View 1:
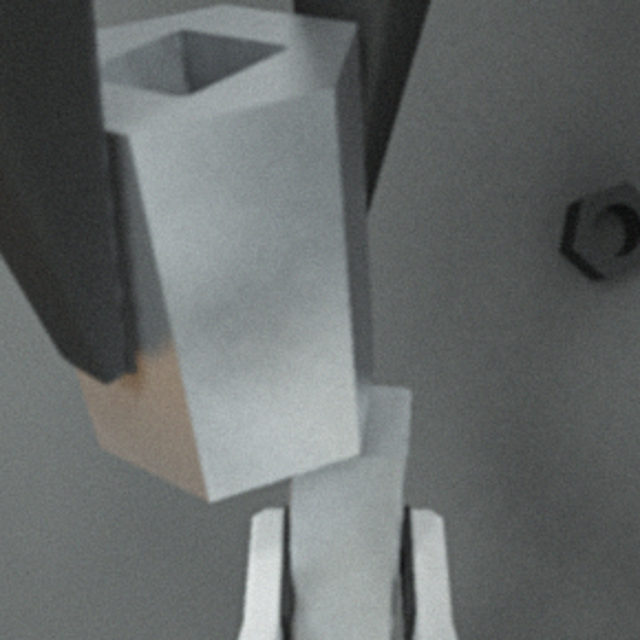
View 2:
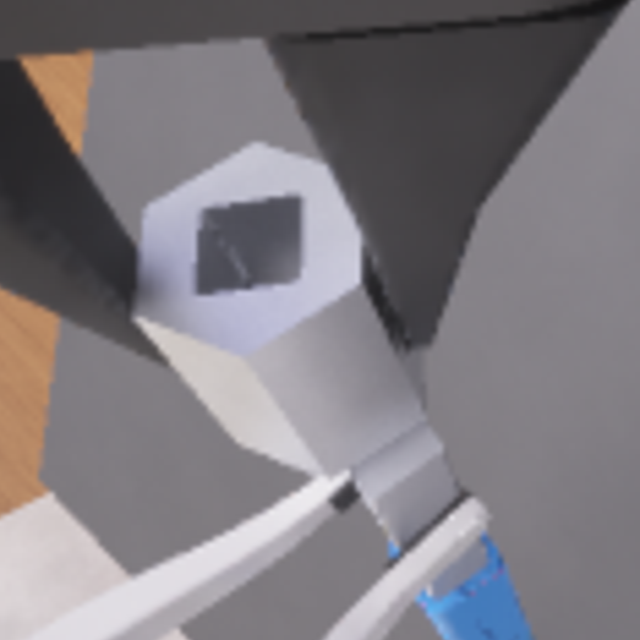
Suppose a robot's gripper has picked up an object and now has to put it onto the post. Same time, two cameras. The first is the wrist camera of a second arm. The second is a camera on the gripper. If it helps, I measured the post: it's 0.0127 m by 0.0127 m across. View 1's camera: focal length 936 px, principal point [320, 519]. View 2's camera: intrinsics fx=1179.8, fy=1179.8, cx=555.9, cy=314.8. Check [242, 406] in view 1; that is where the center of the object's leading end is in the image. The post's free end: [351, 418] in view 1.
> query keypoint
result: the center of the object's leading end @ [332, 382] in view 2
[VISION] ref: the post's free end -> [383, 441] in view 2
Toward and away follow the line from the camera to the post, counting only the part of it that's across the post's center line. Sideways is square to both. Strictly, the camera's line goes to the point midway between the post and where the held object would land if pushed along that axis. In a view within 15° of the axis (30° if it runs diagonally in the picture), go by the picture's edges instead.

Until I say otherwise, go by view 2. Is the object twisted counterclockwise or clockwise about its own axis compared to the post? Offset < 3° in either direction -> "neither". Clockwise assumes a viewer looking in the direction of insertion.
clockwise
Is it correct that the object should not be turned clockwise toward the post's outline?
Yes
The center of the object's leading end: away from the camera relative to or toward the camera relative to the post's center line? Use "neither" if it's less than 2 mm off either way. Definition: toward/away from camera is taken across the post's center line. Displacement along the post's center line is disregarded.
away
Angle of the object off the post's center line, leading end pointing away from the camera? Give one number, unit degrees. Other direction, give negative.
-5
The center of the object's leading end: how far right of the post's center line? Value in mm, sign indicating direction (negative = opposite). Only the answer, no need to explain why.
-2
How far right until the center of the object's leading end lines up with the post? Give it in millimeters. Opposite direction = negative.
2
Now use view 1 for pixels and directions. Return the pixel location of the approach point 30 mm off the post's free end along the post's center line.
[359, 143]
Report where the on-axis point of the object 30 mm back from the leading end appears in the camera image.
[194, 126]
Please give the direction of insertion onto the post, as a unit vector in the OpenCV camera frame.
[0.00, 0.73, 0.69]
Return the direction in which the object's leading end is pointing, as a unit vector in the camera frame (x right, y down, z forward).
[0.08, 0.73, 0.68]
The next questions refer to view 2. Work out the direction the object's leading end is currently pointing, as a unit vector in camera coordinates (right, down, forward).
[0.12, 0.52, 0.85]
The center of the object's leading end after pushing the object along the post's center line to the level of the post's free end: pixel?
[334, 386]
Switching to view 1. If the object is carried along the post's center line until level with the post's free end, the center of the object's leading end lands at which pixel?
[243, 416]
